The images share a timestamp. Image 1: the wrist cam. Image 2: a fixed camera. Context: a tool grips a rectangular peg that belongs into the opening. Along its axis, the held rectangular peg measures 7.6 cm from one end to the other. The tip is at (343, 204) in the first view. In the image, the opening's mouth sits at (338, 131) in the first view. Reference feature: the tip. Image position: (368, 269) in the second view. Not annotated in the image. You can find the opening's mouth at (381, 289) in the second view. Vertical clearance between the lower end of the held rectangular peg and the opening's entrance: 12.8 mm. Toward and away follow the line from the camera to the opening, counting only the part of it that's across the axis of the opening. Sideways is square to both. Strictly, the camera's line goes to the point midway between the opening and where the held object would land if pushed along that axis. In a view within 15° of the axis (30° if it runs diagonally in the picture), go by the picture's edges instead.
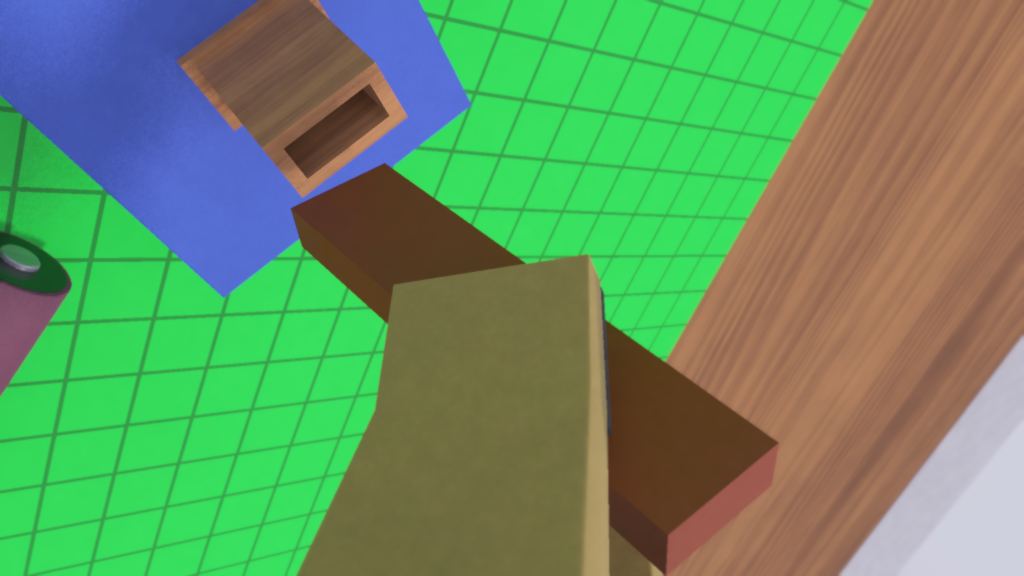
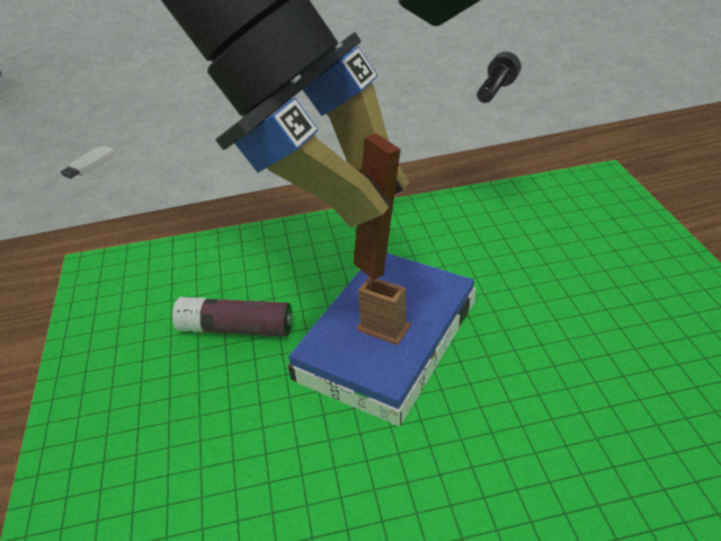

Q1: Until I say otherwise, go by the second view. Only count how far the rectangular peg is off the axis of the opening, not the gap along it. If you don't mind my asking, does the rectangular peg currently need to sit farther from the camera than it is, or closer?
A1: closer
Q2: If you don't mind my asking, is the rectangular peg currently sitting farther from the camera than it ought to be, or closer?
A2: farther
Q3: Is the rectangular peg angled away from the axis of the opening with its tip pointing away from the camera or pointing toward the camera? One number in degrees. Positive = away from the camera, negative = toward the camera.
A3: 0.7
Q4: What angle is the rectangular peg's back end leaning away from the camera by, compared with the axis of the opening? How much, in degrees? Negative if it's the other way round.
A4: -0.7
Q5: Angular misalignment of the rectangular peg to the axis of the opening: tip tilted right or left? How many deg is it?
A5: Left, 7.8°
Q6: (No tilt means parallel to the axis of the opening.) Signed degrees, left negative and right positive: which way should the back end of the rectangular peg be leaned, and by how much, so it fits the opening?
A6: -7.8°
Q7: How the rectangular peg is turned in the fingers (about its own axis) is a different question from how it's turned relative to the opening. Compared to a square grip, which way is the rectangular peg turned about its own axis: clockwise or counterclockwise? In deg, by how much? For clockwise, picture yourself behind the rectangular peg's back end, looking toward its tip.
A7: Clockwise, 20.5°
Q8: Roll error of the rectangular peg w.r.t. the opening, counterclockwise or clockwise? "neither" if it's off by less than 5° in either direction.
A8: Clockwise
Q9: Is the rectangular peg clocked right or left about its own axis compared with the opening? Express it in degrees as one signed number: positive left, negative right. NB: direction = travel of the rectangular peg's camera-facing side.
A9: 20.1
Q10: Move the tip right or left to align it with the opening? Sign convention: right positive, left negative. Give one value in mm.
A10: 6.6
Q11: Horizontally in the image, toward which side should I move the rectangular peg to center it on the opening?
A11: The right.
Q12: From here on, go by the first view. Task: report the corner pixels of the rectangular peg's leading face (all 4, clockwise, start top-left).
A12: (290, 208), (384, 162), (392, 201), (301, 246)
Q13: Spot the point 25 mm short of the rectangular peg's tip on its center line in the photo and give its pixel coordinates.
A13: (437, 279)
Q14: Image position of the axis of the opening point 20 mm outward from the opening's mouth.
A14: (397, 196)
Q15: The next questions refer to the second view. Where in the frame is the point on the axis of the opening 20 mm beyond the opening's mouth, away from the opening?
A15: (380, 260)
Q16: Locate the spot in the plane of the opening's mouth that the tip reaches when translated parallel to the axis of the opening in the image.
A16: (369, 286)
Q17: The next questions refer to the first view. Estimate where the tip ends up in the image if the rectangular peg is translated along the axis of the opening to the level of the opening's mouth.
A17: (308, 162)
